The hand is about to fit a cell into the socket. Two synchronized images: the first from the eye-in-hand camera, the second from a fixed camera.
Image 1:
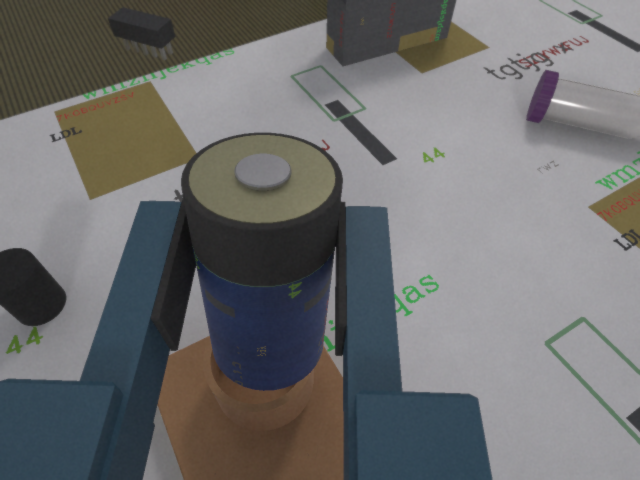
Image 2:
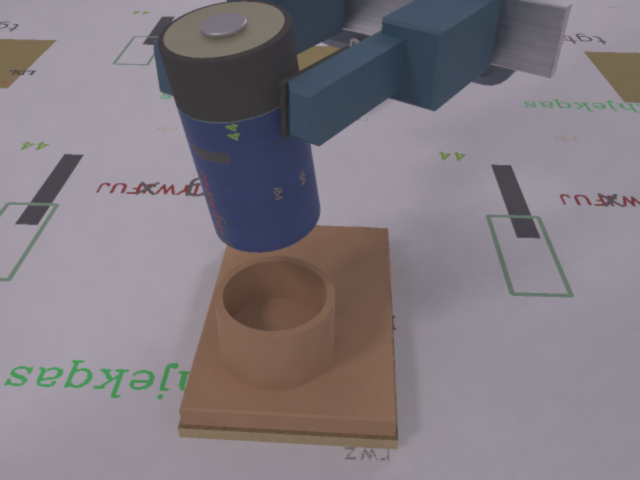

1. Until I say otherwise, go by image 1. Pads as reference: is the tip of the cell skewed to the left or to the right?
Left
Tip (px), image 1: [268, 339]
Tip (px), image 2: [267, 215]
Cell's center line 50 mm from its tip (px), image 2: [233, 68]
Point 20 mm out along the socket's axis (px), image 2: [272, 244]
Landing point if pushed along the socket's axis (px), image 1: [274, 370]
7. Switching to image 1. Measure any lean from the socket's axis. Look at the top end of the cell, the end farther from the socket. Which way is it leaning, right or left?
Right
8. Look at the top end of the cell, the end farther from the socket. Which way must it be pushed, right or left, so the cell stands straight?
Left
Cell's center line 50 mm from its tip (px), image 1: [264, 214]
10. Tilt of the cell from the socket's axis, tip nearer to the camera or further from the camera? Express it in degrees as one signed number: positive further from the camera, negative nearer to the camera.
-8
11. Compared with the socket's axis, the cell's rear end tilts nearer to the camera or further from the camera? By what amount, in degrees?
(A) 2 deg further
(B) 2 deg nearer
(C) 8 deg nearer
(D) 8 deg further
D
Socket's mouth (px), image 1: [258, 355]
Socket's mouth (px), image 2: [275, 293]
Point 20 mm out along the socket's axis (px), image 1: [252, 330]
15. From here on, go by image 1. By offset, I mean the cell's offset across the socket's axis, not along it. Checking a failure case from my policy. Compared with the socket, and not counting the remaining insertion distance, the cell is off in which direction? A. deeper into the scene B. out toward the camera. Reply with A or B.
B
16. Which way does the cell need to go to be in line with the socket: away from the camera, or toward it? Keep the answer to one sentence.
It needs to go away from the camera.
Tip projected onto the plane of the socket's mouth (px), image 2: [270, 278]
